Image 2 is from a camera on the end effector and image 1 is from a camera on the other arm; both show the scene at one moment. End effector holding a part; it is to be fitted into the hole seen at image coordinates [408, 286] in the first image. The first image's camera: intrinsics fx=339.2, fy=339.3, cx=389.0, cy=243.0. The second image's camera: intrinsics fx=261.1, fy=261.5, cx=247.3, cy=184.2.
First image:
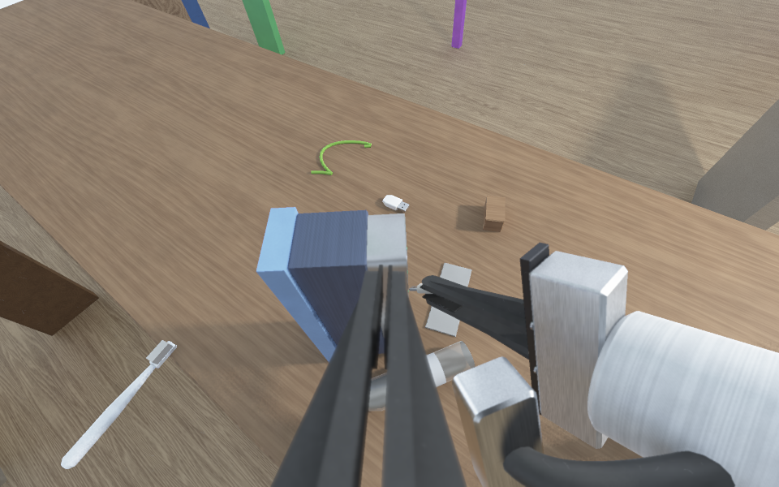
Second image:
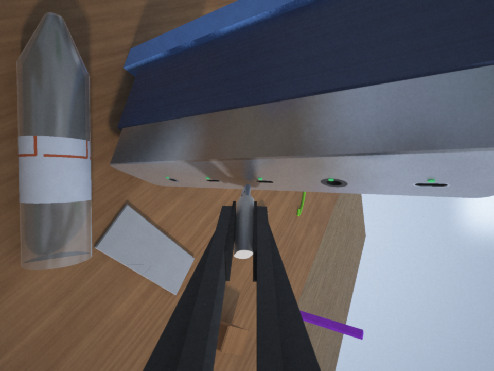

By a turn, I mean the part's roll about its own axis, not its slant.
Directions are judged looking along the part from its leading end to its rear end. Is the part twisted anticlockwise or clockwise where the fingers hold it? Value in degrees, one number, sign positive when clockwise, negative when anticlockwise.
-21.9
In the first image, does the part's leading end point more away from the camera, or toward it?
Away
